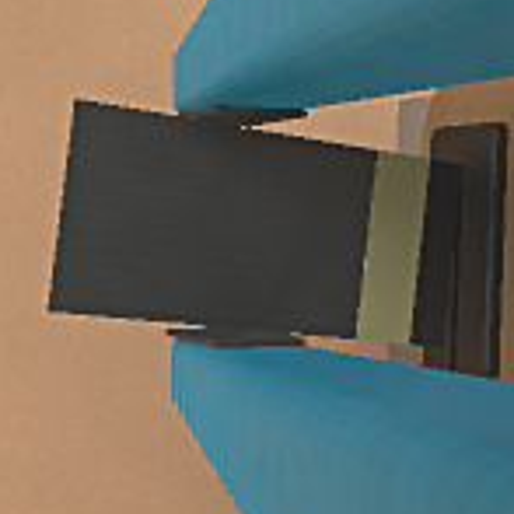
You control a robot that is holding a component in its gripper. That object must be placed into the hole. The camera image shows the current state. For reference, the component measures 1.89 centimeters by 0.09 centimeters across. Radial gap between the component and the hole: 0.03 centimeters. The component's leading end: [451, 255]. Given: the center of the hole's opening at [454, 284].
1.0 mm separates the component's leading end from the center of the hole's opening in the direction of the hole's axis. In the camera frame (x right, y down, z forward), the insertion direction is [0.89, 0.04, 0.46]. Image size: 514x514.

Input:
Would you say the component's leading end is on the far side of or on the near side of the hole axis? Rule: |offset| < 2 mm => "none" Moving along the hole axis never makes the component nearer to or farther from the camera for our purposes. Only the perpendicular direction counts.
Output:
none
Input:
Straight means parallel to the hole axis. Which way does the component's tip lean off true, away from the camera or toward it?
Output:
Away
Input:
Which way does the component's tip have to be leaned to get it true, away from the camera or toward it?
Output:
Toward
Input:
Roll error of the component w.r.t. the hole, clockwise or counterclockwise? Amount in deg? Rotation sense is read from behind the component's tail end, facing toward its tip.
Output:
1° counterclockwise
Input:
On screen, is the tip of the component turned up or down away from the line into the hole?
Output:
down
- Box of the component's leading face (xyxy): [438, 164, 463, 347]
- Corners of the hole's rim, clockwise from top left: [455, 190], [461, 190], [453, 378], [448, 377]
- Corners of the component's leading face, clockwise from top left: [459, 164], [463, 164], [443, 347], [438, 347]
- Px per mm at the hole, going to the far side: 4.3
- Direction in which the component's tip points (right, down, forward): [0.84, 0.13, 0.53]
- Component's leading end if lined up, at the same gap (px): [445, 284]
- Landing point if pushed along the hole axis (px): [460, 255]
